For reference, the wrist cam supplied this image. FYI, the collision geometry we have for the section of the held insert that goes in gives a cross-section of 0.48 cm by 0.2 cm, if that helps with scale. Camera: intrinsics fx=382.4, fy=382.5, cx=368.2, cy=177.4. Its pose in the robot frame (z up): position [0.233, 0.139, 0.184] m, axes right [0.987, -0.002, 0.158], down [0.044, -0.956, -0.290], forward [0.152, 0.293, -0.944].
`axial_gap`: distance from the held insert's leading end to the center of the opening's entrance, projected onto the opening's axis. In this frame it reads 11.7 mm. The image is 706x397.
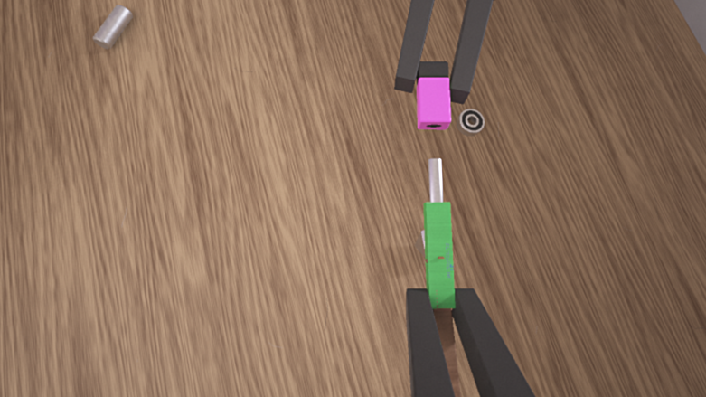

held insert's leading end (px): [434, 159]
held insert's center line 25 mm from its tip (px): [437, 229]
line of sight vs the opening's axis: 69 degrees
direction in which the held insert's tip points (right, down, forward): [-0.01, -0.99, 0.17]
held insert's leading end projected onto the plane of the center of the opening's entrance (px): [433, 128]
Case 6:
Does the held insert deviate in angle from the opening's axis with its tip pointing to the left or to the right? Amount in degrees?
0 degrees
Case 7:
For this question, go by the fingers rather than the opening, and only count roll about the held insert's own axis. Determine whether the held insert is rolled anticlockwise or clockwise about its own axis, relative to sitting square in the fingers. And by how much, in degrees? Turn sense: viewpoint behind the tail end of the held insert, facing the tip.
Can't tell exactly from this view: somewhere between 10 degrees clockwise and 25 degrees anticlockwise. I'd look again from closer, or from another side.
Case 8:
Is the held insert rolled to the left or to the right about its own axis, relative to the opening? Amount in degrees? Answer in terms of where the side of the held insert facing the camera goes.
Unclear from this view: somewhere between 2 degrees left and 34 degrees right. A closer look or another angle would help.
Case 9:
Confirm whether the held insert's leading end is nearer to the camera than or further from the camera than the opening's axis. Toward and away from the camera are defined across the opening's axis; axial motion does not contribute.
further
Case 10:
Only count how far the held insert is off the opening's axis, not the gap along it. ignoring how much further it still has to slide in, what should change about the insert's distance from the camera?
make it closer
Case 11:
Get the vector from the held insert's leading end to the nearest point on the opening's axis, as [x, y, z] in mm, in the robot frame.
[-0.9, -0.2, 2.8]
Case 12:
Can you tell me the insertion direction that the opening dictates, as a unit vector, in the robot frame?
[0.00, 1.00, 0.06]
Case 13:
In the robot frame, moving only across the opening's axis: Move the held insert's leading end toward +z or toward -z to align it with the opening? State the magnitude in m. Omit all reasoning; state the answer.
+z, 0.0028 m
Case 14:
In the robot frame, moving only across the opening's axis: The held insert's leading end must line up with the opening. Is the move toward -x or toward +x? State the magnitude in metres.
-x, 0.0009 m
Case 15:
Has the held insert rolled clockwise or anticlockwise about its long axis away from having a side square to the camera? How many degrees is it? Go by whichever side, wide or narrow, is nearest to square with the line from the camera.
Unclear from this view: somewhere between 41 degrees clockwise and 6 degrees clockwise. I'd look again from closer, or from another side.
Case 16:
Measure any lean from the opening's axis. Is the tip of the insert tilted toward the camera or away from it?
toward
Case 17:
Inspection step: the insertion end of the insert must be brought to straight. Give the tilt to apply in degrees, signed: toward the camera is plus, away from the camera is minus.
-4°
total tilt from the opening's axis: 4 degrees
